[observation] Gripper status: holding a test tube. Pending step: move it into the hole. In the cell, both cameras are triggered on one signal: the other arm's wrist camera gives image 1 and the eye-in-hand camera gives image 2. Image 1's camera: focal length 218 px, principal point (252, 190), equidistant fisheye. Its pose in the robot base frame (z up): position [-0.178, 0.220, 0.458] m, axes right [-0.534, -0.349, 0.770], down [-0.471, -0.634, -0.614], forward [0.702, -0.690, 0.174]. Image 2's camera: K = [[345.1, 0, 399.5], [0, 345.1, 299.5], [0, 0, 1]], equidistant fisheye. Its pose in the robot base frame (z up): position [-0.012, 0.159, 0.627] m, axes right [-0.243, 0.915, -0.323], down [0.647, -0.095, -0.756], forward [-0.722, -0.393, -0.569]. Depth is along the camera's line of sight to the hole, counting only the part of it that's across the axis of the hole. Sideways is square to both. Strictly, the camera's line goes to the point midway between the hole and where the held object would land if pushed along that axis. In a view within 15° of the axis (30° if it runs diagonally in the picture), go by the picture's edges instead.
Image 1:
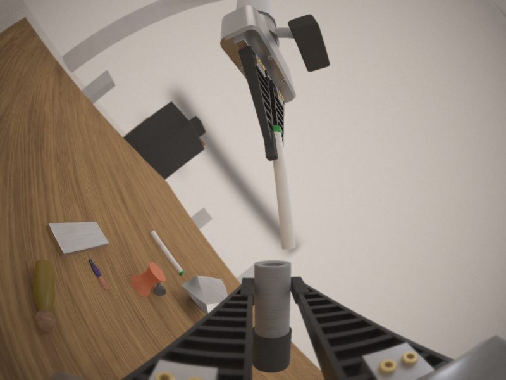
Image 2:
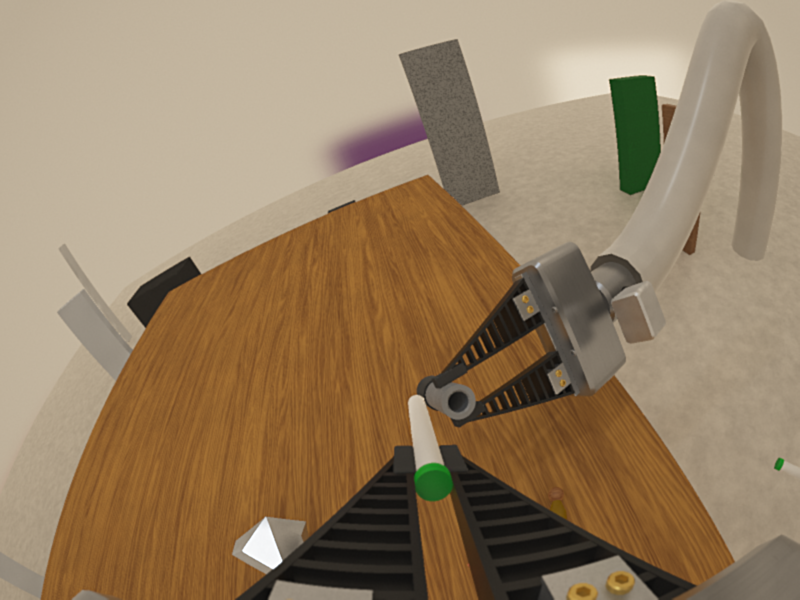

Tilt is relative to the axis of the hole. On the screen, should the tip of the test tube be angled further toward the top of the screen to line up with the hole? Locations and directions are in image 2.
No

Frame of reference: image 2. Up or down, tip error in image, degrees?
Up 11°

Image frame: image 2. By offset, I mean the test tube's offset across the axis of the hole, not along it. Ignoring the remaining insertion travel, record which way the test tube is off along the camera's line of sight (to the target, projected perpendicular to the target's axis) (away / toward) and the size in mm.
Toward, 23.6 mm

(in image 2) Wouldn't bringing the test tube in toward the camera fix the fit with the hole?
No

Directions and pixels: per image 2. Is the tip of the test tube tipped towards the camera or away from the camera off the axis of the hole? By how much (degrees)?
Away, 3°

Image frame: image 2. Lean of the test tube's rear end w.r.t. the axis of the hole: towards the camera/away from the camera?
Towards
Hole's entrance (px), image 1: (272, 263)
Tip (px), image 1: (288, 248)
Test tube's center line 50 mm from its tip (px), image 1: (281, 178)
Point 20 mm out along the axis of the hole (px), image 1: (272, 228)
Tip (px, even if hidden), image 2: (416, 402)
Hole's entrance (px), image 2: (458, 402)
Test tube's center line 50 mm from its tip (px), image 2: (423, 435)
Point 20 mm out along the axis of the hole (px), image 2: (470, 406)
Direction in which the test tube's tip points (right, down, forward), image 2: [-0.01, 0.02, 1.00]
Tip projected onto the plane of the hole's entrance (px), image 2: (414, 401)
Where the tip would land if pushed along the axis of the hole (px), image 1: (288, 256)

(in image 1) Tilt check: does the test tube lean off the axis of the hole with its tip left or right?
Right

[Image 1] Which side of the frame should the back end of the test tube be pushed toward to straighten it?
Right

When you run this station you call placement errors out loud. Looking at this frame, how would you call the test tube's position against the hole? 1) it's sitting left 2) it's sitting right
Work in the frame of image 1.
2

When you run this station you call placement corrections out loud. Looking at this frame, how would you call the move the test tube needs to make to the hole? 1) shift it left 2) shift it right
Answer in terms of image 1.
1
